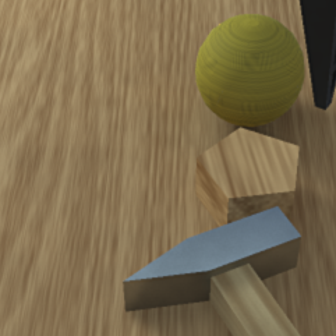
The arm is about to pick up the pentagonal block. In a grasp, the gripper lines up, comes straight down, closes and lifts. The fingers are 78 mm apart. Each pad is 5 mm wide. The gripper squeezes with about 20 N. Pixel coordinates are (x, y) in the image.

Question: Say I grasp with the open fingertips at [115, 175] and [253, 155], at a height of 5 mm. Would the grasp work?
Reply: No.
